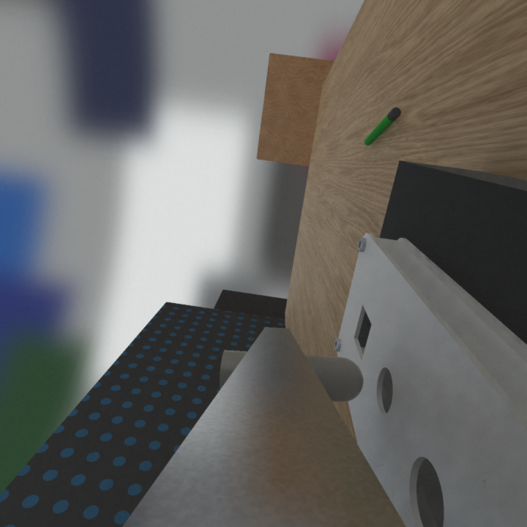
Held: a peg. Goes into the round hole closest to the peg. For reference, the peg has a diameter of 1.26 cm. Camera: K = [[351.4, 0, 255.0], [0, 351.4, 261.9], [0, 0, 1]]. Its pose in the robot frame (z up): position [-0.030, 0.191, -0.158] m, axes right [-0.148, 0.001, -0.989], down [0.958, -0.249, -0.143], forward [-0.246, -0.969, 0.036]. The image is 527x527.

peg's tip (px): x=362, y=380
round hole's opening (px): x=384, y=390
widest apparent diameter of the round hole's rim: 47 px
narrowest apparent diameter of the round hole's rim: 16 px
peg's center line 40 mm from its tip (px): x=226, y=372
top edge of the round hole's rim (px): x=385, y=367
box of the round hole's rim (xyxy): [376, 367, 392, 414]
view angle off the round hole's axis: 70 degrees
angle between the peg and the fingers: 90 degrees
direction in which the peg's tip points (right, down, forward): [1.00, 0.04, -0.07]
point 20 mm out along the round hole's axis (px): x=315, y=379
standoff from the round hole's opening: 7 mm
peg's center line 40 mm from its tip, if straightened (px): x=227, y=359
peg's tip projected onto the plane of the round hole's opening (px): x=384, y=383

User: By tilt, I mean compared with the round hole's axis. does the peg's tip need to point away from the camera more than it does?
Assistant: yes

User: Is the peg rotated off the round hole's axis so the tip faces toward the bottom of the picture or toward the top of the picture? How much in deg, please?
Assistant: up, 5 degrees

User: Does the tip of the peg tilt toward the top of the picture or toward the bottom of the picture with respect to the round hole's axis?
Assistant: up

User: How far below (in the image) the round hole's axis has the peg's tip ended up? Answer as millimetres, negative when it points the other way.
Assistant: -2

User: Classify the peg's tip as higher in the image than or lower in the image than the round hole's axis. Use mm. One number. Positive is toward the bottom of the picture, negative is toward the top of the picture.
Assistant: -2

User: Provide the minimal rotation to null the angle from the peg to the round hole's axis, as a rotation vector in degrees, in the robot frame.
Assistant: [-3, -5, 0]

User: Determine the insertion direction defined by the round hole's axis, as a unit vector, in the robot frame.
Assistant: [0.00, 0.00, -1.00]

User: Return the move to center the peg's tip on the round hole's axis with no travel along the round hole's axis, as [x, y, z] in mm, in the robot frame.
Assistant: [1.8, -0.1, 0.0]
